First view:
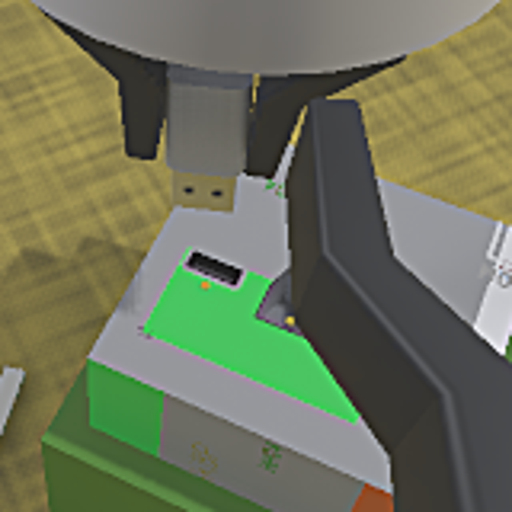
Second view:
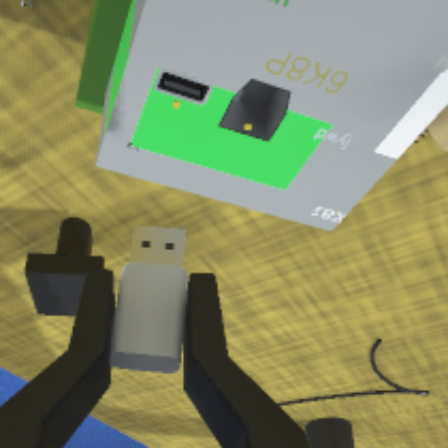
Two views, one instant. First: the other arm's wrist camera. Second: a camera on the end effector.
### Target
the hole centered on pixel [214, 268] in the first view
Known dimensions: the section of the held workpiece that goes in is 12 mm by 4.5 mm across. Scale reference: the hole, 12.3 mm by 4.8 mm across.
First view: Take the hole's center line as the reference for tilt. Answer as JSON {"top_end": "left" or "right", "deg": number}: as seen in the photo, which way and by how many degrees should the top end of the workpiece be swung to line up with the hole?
{"top_end": "right", "deg": 2}

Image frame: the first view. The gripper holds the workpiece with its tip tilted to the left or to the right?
The tip is tilted to the right.

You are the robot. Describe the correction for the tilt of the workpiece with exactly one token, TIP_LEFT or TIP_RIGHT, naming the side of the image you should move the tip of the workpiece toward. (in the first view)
TIP_LEFT

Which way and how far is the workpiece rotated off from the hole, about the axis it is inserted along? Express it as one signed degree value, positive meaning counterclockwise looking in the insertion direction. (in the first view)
+16°

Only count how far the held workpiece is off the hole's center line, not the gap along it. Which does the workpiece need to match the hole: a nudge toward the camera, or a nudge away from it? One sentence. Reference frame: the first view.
It needs a nudge away from the camera.

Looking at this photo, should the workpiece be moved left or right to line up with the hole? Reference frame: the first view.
It should be moved right.

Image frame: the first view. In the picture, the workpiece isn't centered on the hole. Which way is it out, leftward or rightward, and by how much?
Leftward, 4 mm

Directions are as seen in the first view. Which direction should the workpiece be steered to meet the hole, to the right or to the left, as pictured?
It should be steered to the right.
